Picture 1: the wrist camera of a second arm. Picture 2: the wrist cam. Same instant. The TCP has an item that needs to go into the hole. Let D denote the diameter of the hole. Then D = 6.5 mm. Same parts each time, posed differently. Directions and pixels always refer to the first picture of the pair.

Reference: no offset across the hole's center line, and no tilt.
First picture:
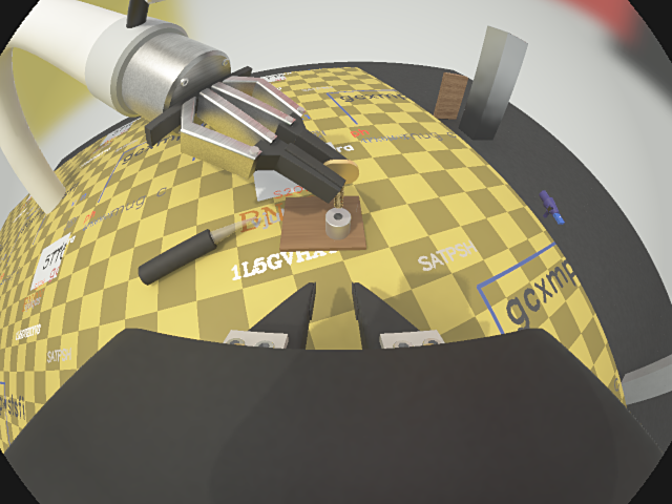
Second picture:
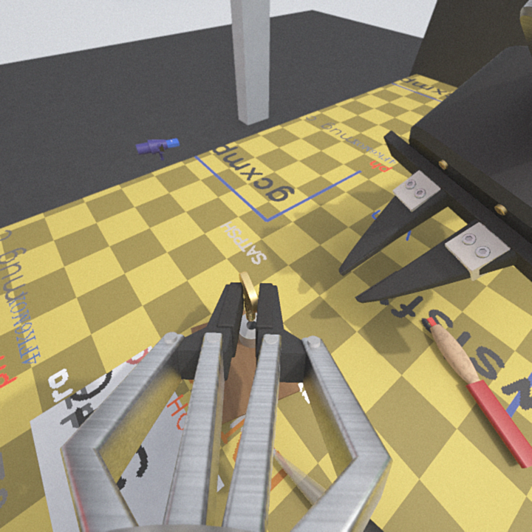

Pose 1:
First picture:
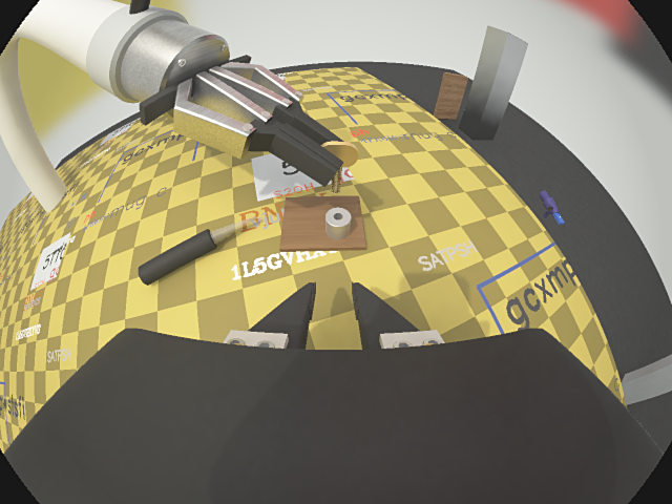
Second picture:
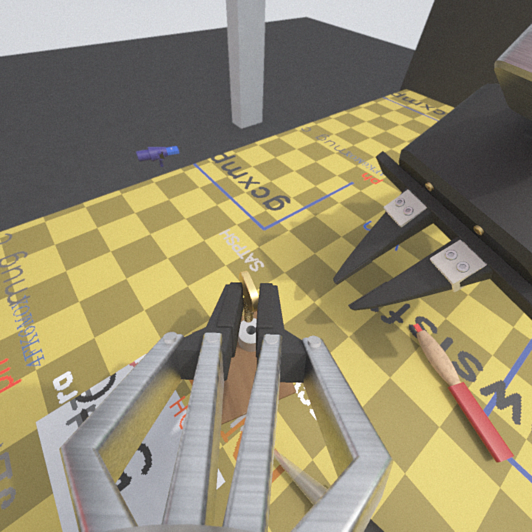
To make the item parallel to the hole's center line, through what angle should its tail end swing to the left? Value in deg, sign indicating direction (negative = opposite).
+2

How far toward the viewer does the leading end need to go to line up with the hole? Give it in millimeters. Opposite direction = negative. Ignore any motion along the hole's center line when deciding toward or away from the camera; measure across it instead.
+2.2

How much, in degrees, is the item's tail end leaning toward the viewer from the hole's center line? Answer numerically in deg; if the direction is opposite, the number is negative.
+2
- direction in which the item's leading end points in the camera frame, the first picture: [-0.04, 0.52, 0.85]
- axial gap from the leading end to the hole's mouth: 21.7 mm

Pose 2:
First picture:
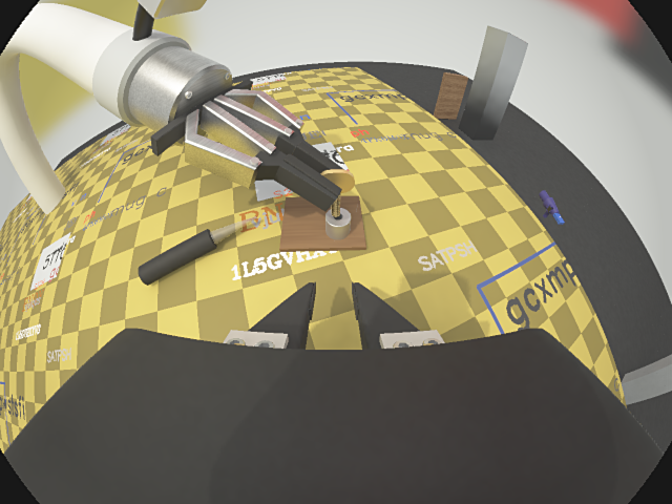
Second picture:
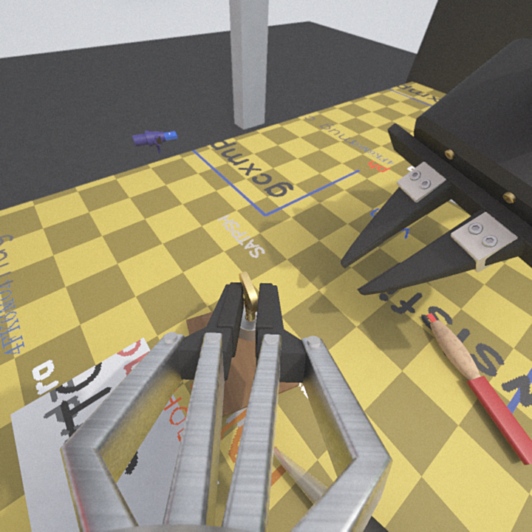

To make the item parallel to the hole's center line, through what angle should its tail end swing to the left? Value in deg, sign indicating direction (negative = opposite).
0

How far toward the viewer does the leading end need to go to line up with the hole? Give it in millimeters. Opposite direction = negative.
+0.1

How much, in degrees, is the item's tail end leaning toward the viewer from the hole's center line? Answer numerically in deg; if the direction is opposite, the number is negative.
-2
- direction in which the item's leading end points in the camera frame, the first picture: [0.00, 0.58, 0.81]
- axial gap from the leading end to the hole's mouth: 2.4 mm
